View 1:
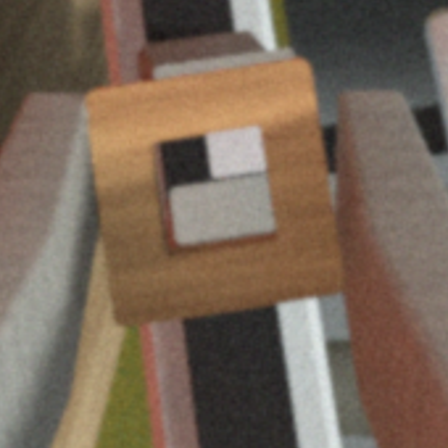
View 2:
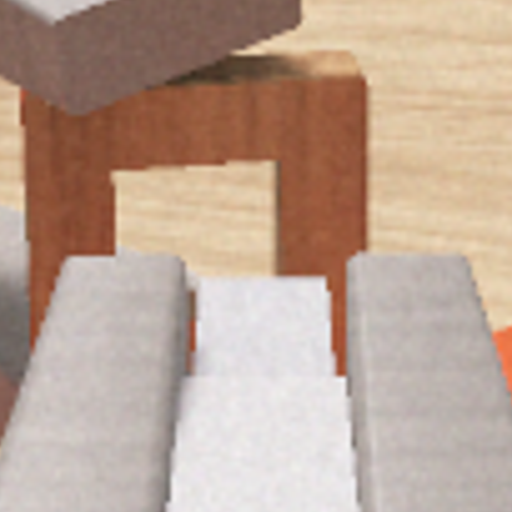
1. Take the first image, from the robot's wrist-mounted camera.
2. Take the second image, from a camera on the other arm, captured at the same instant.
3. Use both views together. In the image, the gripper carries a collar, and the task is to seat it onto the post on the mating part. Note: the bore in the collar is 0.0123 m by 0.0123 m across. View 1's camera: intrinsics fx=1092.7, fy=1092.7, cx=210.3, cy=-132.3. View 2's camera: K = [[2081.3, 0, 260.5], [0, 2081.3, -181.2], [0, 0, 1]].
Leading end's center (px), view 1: (213, 184)

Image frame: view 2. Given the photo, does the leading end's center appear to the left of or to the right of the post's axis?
Left

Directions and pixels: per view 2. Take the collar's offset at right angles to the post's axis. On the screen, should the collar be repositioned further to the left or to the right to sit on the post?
It should be repositioned further to the right.
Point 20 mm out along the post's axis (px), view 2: (264, 228)

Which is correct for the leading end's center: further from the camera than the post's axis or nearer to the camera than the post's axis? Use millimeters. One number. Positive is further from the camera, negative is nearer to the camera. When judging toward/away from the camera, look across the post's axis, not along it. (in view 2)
1.6

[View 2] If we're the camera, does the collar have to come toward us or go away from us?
toward us
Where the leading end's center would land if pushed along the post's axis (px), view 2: (189, 359)
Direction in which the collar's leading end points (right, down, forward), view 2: [0.13, 0.24, -0.96]
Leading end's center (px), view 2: (199, 243)
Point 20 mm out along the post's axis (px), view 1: (219, 140)

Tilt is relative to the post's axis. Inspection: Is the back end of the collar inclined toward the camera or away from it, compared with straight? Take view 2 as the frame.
The back end is inclined 4.8° toward the camera.

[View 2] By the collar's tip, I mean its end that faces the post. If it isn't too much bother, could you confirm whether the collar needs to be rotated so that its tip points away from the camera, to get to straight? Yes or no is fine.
No

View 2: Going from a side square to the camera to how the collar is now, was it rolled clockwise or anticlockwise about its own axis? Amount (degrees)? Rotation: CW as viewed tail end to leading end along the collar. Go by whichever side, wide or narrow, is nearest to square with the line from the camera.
Anticlockwise, 10.9°

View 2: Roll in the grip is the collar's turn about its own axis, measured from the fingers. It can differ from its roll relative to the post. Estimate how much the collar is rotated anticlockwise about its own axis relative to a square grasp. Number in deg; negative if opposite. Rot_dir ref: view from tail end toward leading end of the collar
8.2
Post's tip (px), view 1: (237, 142)
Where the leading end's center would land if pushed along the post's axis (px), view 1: (232, 181)
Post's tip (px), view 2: (264, 338)

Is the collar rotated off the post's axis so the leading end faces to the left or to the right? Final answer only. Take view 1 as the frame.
Left

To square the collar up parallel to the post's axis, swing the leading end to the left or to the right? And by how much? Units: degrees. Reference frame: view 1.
Right, 6.2°

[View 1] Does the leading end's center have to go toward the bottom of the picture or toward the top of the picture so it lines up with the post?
Up

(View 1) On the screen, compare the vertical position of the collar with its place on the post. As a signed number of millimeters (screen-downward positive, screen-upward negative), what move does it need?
-4.9 mm
